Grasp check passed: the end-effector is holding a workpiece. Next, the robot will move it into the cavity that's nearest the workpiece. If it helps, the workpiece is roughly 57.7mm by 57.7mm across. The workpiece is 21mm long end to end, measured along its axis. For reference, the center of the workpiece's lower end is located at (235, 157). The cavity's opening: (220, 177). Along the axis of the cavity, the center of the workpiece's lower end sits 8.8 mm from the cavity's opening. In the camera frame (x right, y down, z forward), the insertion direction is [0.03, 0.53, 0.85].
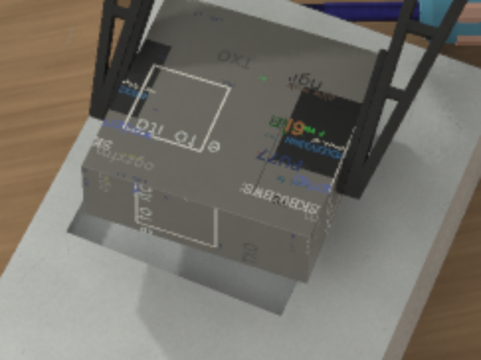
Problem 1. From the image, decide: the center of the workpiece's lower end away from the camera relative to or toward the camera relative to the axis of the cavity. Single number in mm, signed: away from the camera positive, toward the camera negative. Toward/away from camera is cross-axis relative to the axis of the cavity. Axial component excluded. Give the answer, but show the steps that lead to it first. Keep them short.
Bottom at (235, 157), cavity at (220, 177)
Gap along the axis ≈ 8.8 mm
Pushed straight in, it lands at (235, 174)
Its miss has a component of 2.5 px away from the camera
Scale that way ≈ 3.46 px/mm
Offset = 2.5 / 3.46 = 0.7 mm
=> 0.7
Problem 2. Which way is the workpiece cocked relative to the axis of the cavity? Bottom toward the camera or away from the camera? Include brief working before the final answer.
Bottom at (235, 157)
20 mm back along its center line: (236, 110)
If it were straight, that would be at (233, 117)
The difference has a component of 7.2 px away from the camera
At about 3.56 px/mm, that's 7.2 / 3.56 = 2.0 mm
Its back end leans asin(2.0 / 20) = 6° that way, so its bottom points toward the camera
=> toward
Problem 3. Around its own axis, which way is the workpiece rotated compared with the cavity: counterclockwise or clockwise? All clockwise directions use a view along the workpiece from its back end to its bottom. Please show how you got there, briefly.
Across its bottom, its midline runs from (127, 124) to (344, 191)
Matched to the cavity, that would run from (131, 118) to (341, 197)
So it's rolled about 4° counterclockwise
=> counterclockwise
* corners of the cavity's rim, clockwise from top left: (164, 49), (371, 125), (281, 316), (65, 231)
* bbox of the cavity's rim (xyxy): [65, 49, 371, 316]
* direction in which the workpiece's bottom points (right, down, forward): [-0.01, 0.62, 0.79]
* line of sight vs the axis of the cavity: 29 degrees
